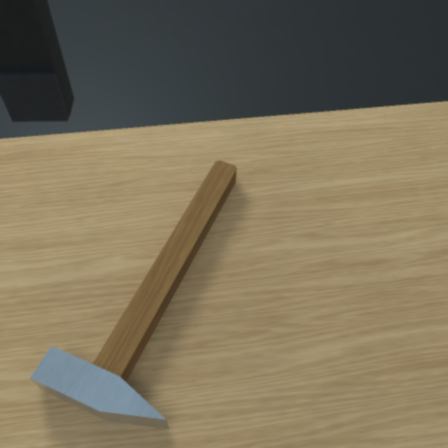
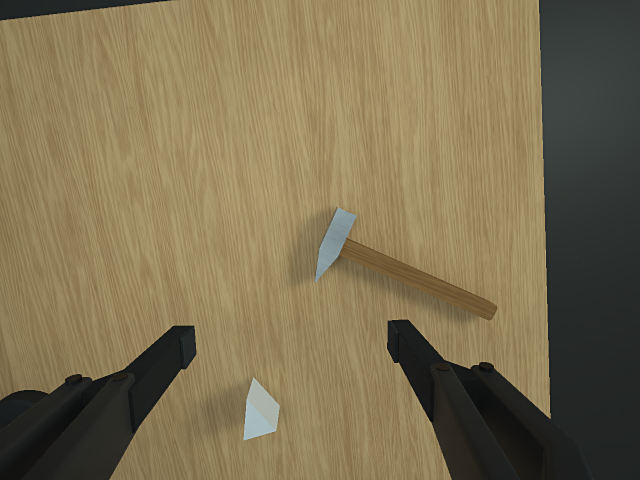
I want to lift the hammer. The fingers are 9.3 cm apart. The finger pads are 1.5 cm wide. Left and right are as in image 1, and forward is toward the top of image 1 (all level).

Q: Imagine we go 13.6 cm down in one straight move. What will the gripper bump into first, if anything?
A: Nothing
